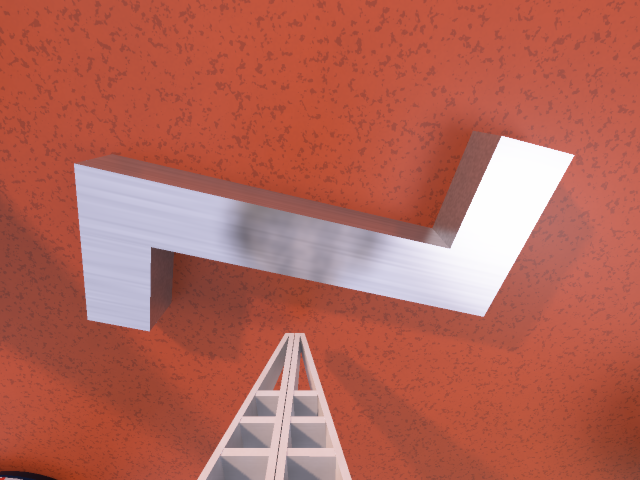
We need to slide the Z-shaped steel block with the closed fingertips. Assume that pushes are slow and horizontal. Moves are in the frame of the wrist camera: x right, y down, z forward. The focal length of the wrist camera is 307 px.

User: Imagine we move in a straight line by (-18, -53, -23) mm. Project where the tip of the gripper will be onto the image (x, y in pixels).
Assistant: (218, 165)

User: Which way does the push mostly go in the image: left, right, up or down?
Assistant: up

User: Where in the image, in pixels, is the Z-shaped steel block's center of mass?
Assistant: (301, 237)

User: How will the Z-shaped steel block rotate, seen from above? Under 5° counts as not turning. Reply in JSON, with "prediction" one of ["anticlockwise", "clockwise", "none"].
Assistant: {"prediction": "clockwise"}
